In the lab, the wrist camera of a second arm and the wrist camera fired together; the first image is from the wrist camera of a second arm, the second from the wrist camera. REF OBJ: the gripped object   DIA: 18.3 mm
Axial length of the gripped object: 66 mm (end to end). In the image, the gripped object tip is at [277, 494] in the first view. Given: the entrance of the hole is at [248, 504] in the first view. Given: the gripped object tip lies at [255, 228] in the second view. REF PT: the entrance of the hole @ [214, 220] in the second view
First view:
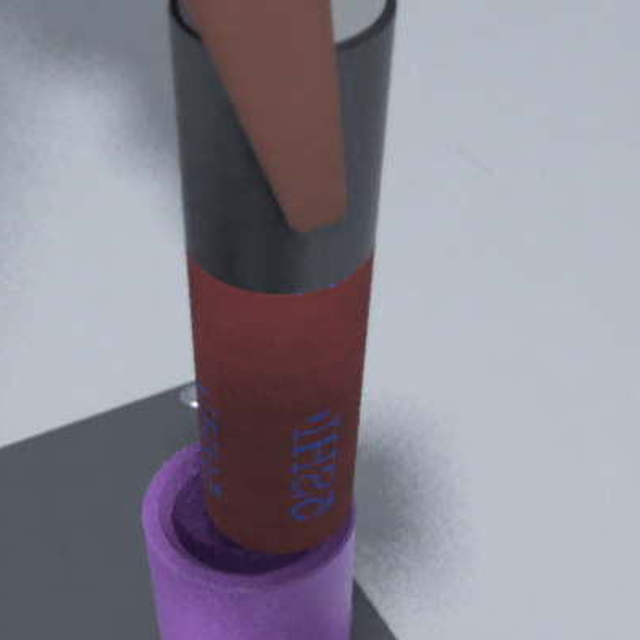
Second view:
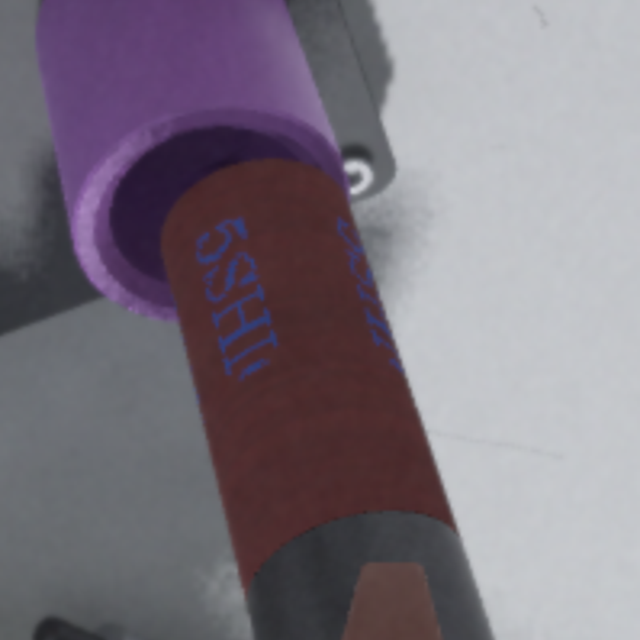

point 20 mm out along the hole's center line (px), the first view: [242, 386]
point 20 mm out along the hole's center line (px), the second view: [254, 364]
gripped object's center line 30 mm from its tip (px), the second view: [326, 473]
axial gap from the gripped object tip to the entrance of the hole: 2 mm
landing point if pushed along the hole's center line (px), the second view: [252, 218]
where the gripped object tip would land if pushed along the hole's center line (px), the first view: [277, 502]
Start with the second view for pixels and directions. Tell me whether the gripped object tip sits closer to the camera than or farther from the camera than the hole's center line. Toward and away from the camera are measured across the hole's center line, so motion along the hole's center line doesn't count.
farther
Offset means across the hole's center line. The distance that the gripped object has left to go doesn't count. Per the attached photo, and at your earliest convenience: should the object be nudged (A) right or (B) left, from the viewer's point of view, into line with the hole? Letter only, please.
B
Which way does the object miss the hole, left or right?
right
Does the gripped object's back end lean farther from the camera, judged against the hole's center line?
yes
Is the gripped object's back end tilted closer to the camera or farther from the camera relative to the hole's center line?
farther
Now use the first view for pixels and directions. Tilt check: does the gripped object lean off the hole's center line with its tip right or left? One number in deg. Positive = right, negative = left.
-1
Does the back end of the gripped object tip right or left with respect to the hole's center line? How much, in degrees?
right, 1 degree
